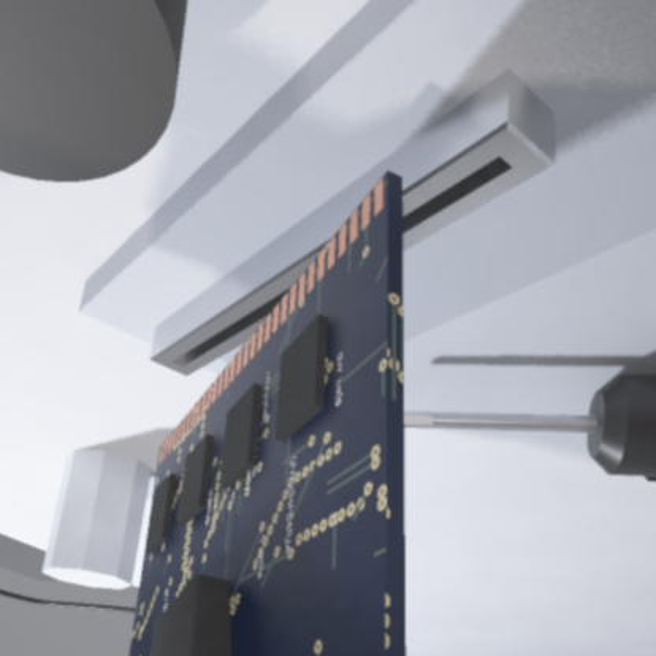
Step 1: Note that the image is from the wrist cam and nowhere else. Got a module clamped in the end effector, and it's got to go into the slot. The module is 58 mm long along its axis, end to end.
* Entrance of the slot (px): (298, 289)
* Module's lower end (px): (245, 350)
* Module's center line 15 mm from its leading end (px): (235, 454)
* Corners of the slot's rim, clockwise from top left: (172, 361), (495, 158), (509, 170), (184, 366)
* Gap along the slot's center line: 12.7 mm
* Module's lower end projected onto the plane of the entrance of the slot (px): (256, 266)
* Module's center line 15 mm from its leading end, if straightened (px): (230, 459)

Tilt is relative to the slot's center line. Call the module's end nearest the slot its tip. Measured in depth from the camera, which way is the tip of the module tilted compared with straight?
Away from the camera

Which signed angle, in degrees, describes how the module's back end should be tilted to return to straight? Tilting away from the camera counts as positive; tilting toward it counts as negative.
+6°

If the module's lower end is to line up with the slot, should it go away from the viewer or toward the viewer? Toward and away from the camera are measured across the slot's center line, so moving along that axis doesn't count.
Away

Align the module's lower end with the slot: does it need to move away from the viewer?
Yes

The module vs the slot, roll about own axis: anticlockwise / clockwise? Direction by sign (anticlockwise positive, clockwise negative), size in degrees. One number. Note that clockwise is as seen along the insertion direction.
13

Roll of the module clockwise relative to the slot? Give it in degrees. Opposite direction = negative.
-13
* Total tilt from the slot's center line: 6 degrees
